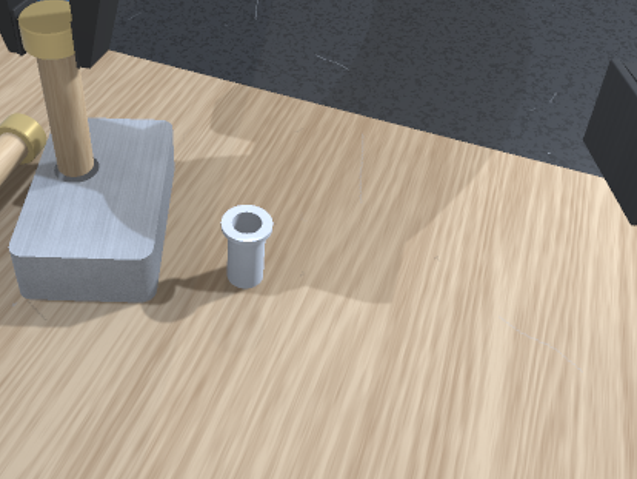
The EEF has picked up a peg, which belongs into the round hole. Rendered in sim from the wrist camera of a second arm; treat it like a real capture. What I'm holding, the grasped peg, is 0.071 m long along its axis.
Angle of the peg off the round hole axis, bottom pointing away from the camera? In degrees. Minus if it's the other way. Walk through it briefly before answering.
If it were straight, the peg would be seen about 50° from end-on
It's seen about 45° from end-on
Its top leans 50 - 45 = 5° nearer to the camera, so its bottom points further from the camera
Answer: 5
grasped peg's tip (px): (75, 164)
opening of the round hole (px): (76, 168)
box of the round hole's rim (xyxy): [54, 153, 99, 182]
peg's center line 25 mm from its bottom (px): (67, 118)
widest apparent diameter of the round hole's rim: 45 px
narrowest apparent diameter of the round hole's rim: 28 px
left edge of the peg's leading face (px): (57, 167)
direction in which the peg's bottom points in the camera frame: [-0.05, 0.72, 0.69]
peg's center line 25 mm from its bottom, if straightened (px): (68, 114)
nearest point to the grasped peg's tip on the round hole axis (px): (76, 163)
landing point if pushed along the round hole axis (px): (76, 168)
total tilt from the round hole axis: 5°
